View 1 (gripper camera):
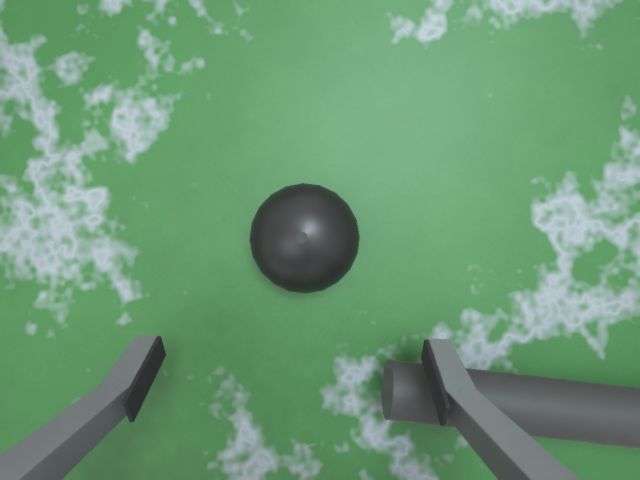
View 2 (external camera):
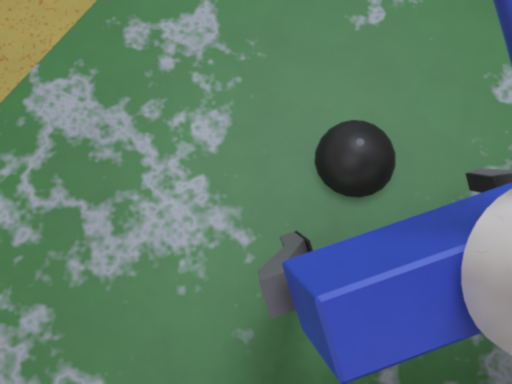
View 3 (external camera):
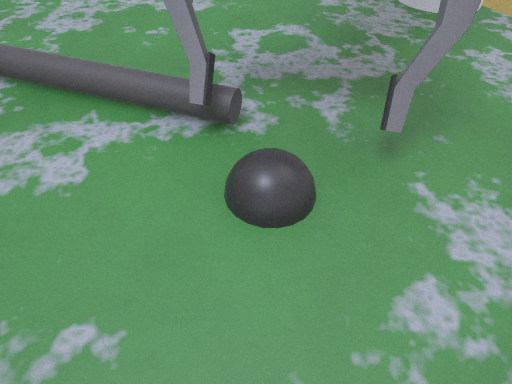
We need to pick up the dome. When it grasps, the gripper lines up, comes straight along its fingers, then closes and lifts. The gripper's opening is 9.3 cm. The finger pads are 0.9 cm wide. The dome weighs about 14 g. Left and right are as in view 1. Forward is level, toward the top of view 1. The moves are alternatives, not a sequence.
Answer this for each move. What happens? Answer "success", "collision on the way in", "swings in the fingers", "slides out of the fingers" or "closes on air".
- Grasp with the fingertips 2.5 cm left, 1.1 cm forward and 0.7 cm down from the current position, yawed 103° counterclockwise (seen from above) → closes on air
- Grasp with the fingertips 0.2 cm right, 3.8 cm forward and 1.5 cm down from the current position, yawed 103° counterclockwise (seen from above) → success
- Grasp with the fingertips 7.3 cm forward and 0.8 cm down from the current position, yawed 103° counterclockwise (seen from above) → collision on the way in
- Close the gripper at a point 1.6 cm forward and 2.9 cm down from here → collision on the way in
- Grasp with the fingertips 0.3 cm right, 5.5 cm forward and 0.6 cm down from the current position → slides out of the fingers
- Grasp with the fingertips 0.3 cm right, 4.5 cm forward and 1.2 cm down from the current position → success
